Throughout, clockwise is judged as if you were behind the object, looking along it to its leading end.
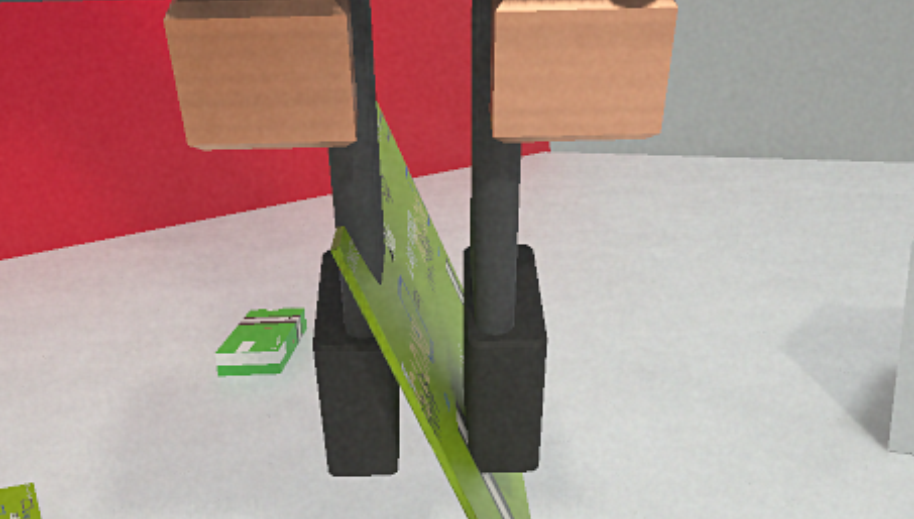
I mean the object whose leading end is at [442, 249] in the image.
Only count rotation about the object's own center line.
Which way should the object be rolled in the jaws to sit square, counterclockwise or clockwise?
clockwise

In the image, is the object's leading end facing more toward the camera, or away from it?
away
